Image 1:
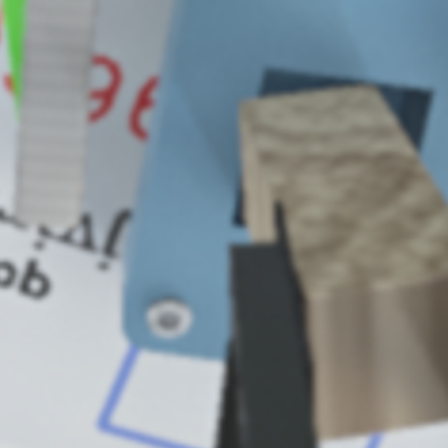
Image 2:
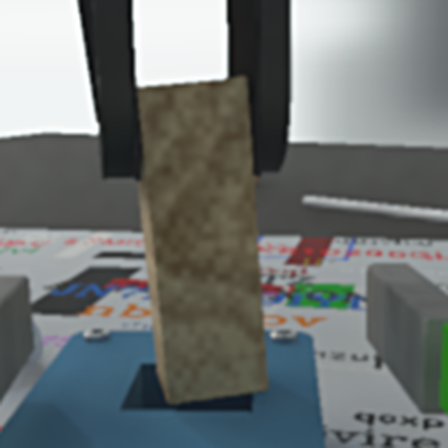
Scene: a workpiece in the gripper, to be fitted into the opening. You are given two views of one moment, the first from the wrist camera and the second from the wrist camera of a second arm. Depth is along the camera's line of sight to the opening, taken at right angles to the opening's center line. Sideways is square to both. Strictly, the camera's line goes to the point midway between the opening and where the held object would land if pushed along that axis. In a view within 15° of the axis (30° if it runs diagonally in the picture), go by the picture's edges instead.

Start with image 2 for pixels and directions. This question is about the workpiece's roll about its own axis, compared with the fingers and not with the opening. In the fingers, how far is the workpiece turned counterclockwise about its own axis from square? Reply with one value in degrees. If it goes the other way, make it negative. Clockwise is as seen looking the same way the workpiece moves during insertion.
1
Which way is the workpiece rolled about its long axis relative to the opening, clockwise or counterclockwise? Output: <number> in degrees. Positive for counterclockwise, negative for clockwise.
15
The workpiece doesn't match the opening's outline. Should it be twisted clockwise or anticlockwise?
clockwise
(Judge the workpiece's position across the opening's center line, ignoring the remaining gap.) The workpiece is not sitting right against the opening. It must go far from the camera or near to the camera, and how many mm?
Far from the camera, by 0.9 mm.
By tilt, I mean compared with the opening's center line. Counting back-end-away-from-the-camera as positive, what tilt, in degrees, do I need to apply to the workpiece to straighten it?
-3 degrees
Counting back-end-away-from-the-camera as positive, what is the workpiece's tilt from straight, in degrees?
3 degrees
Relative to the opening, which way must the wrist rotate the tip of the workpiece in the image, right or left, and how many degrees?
Left, 3 degrees
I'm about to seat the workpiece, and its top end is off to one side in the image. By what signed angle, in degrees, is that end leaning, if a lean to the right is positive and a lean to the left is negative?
-3°
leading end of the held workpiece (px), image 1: [309, 153]
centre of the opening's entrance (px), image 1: [332, 159]
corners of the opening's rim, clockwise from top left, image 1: [264, 66], [434, 89], [397, 247], [230, 225]
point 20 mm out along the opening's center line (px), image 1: [357, 225]
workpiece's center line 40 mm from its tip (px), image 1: [383, 323]
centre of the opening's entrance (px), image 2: [192, 385]
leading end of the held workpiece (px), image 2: [210, 381]
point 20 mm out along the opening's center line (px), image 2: [188, 265]
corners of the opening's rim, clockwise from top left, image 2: [140, 363], [256, 364], [252, 412], [119, 409]
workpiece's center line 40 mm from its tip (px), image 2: [188, 128]
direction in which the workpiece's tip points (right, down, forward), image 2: [0.09, 0.97, 0.22]
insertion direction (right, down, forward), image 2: [0.03, 0.96, 0.27]
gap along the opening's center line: 0.09 cm
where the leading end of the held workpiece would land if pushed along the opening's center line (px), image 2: [210, 387]
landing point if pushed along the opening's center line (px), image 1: [308, 151]
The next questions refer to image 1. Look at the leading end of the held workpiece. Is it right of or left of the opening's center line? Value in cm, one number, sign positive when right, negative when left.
-0.23
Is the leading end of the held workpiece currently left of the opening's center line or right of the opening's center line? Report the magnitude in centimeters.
left, 0.23 cm
